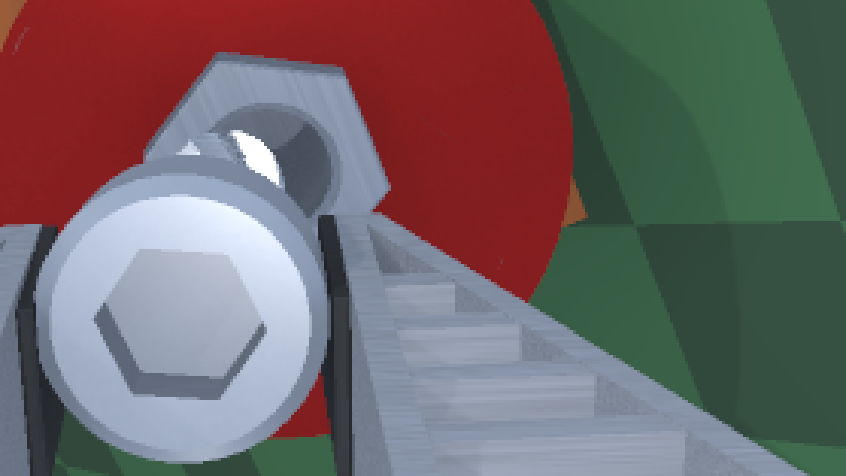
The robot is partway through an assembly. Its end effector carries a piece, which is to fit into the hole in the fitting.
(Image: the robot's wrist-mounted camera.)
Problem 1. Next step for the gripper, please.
Swing the piece's back end 3° right and 8° away from the camera, pivoting on its tip. Shift the piece 6 mm right and 1 mm away from the camera. Then push it straight in.
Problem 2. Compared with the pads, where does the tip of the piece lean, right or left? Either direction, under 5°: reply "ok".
ok
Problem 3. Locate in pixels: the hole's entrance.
(268, 174)
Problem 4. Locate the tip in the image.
(225, 189)
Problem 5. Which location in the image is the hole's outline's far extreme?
(273, 235)
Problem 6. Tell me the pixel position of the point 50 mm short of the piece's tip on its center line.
(203, 256)
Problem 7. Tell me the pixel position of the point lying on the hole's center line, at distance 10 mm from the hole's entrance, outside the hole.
(270, 194)
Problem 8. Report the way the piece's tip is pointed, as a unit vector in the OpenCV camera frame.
[-0.02, -0.20, 0.98]
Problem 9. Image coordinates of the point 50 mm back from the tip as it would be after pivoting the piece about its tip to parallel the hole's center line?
(230, 321)
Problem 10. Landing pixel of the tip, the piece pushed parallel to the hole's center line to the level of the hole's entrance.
(225, 172)
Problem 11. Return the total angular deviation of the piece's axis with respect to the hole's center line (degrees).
9°
